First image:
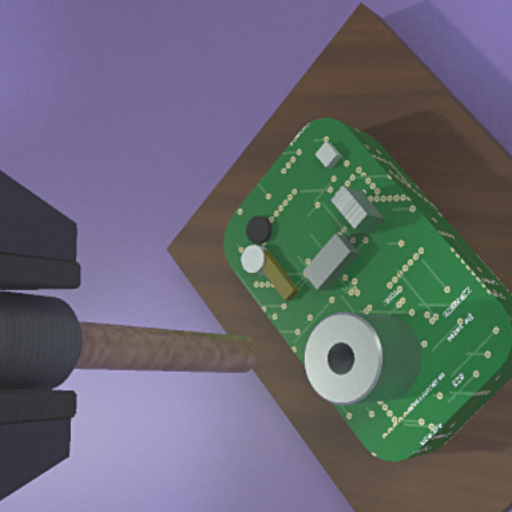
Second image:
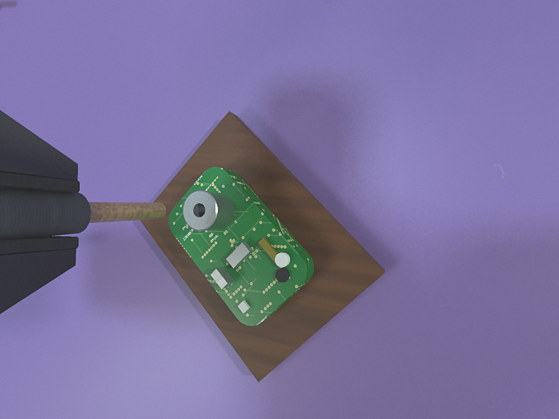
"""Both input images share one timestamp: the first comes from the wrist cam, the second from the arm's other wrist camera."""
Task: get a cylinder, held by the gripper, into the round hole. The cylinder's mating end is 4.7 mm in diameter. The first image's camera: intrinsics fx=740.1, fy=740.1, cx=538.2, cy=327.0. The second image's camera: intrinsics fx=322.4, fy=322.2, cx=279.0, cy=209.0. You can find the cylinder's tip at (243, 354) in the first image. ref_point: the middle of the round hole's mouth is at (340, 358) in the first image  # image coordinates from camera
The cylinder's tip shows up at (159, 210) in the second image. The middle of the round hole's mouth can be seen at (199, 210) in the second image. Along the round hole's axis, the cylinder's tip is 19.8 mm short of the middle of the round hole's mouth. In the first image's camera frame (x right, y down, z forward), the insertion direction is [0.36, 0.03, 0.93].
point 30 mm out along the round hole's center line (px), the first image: (181, 360)
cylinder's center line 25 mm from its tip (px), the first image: (53, 343)
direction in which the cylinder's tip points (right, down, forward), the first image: [0.35, 0.08, 0.93]
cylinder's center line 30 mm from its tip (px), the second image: (55, 213)
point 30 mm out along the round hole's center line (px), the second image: (131, 207)
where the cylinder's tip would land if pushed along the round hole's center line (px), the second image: (200, 212)
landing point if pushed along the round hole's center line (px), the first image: (338, 354)
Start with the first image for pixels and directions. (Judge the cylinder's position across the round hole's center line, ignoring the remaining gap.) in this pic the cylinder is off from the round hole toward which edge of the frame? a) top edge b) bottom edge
a
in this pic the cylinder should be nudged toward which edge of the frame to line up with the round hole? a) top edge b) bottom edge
b
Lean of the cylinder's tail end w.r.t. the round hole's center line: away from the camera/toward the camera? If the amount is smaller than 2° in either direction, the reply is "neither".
neither
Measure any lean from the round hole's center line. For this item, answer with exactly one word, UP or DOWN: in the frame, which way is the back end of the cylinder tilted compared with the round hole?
UP
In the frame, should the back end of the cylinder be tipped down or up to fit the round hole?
down
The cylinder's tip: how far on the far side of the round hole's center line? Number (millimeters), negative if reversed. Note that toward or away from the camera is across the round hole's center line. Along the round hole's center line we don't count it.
0
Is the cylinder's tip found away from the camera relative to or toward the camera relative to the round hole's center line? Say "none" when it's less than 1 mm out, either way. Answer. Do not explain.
none
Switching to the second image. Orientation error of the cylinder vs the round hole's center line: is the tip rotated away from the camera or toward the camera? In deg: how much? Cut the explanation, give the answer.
0.0°
